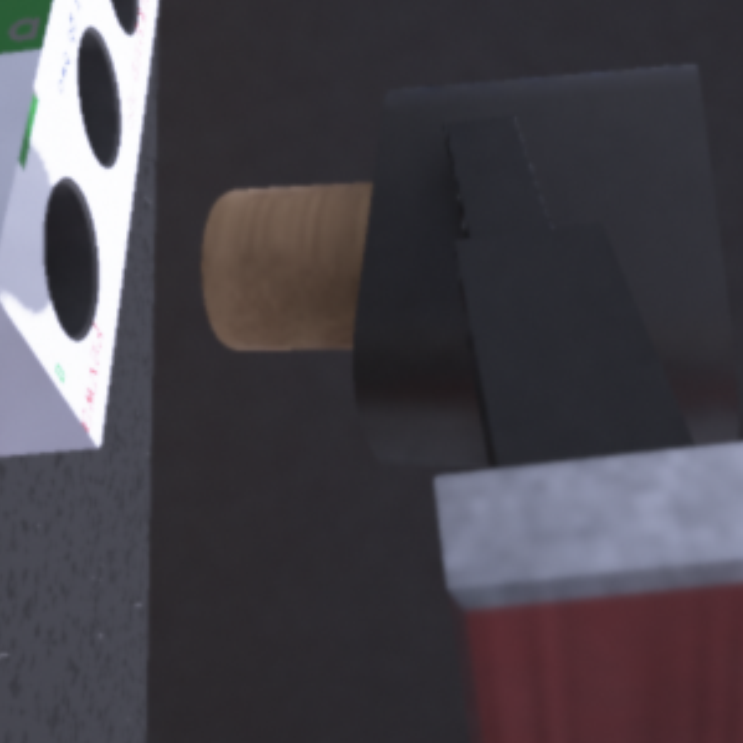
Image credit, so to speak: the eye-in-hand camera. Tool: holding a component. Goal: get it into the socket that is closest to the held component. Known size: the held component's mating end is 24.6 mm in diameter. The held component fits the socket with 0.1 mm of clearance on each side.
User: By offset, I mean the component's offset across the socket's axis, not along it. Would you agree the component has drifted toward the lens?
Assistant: Yes
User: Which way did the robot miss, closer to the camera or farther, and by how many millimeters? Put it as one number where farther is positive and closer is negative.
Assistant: -2 mm
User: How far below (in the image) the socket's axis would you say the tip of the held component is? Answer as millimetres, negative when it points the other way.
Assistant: 4
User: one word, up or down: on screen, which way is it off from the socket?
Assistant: down
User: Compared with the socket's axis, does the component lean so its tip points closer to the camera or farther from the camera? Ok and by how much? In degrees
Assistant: farther, 11.0°
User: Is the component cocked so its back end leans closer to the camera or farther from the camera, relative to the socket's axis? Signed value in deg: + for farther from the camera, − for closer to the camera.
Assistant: -11.0
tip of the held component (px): (231, 269)
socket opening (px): (73, 258)
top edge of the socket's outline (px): (68, 181)
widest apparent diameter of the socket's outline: 155 px
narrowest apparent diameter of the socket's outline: 52 px
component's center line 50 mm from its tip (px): (559, 257)
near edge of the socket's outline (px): (46, 260)
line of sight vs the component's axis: 68.2°
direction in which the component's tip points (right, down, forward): [-0.96, 0.07, 0.28]
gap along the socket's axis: 26 mm
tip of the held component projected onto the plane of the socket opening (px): (71, 285)
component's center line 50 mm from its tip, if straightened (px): (556, 237)
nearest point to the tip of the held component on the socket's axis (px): (231, 242)
